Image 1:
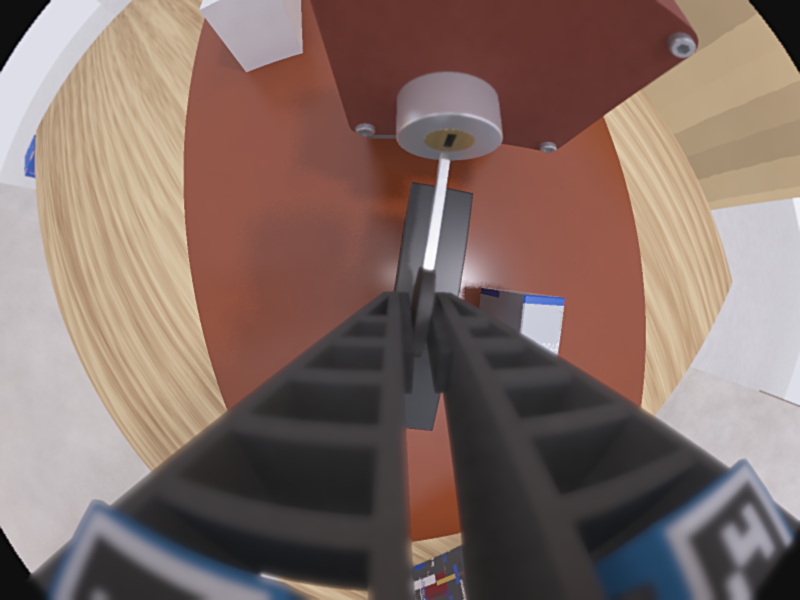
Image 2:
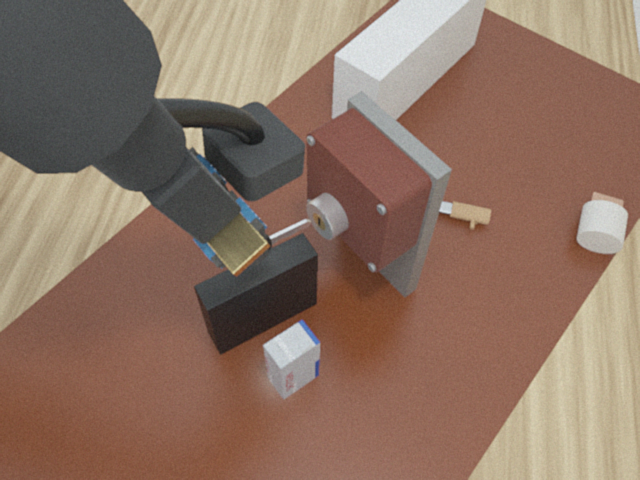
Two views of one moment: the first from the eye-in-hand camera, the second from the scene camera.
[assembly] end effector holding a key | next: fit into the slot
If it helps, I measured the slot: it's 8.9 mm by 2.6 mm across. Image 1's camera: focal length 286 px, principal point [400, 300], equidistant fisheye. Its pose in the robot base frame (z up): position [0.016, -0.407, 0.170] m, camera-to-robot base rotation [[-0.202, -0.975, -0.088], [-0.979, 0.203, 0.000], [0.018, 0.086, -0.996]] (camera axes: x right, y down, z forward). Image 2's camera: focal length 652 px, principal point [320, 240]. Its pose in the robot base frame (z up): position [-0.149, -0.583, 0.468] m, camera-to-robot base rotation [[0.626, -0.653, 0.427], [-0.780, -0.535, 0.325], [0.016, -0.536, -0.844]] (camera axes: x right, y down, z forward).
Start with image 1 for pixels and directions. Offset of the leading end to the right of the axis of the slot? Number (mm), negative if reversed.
-1.5
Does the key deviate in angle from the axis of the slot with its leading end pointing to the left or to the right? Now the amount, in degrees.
9° right
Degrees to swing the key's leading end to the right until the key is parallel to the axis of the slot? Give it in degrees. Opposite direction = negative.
-9
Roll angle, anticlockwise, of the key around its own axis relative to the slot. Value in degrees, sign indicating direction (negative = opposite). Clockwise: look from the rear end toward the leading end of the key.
0
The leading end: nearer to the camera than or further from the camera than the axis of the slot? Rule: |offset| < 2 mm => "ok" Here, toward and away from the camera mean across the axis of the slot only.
Nearer
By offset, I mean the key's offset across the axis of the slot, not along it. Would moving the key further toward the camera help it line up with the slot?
No
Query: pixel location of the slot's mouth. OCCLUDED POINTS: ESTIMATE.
[449, 140]
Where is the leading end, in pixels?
[444, 155]
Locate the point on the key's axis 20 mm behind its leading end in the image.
[433, 226]
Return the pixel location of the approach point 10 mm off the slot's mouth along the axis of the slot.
[450, 172]
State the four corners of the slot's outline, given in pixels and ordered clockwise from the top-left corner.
[447, 133], [457, 134], [451, 147], [442, 147]
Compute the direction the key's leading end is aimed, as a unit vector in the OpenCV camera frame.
[0.16, -0.98, -0.10]
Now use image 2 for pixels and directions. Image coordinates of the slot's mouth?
[319, 221]
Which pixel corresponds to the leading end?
[310, 221]
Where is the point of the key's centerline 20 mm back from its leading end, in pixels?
[284, 234]
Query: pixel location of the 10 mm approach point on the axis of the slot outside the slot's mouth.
[307, 229]
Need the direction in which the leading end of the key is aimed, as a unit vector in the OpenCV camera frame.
[0.86, -0.43, 0.27]
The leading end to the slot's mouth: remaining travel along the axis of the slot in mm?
6.2 mm
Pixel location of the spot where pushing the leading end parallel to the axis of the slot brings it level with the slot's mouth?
[317, 217]
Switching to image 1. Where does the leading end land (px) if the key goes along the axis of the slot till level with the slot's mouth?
[443, 135]
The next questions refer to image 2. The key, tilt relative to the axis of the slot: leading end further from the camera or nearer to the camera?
Nearer
